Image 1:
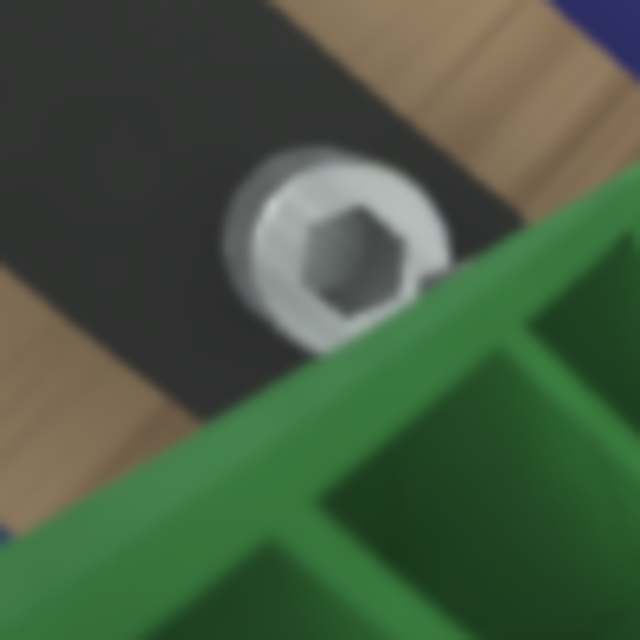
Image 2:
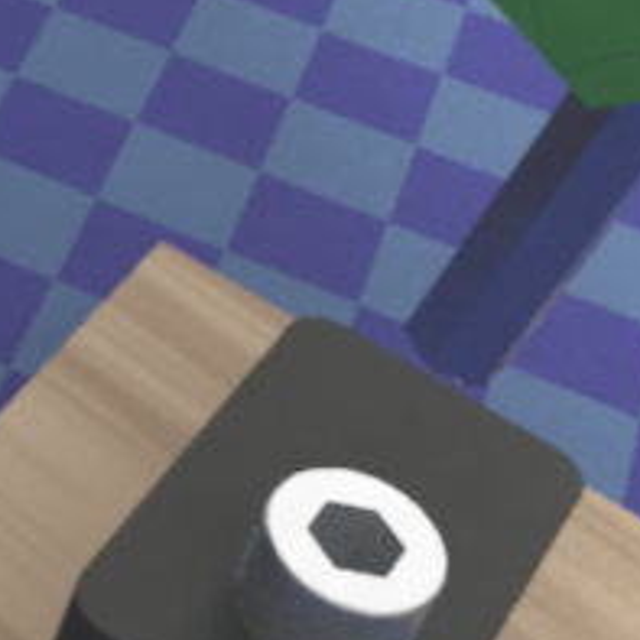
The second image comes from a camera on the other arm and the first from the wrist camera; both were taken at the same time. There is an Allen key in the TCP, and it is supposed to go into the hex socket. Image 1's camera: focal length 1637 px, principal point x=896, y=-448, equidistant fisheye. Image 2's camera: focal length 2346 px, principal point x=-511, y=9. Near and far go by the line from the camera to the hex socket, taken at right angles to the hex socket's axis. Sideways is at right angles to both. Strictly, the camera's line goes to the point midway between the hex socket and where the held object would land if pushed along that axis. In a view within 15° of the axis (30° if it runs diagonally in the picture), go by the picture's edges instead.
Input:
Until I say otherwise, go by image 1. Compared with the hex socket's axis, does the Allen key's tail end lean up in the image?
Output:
yes
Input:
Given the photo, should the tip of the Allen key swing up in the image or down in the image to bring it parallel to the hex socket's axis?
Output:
up
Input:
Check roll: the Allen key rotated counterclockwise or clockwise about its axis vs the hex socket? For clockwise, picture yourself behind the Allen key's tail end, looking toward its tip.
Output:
clockwise
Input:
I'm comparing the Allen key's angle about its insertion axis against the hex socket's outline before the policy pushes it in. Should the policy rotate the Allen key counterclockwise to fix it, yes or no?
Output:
Yes.
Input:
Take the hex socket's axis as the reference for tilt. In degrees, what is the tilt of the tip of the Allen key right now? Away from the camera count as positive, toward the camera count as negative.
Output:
+7°
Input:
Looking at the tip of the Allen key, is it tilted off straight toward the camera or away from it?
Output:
Away
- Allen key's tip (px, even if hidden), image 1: x=467, y=322
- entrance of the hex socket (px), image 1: x=354, y=262
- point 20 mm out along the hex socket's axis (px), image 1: x=430, y=302
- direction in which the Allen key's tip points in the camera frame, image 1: [-0.53, 0.40, 0.75]
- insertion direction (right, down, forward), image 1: [-0.57, 0.24, 0.78]
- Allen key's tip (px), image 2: x=450, y=352
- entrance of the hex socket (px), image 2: x=356, y=538
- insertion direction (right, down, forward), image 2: [-0.07, 0.76, 0.65]
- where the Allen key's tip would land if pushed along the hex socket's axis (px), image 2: x=355, y=538
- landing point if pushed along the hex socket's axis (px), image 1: x=354, y=262
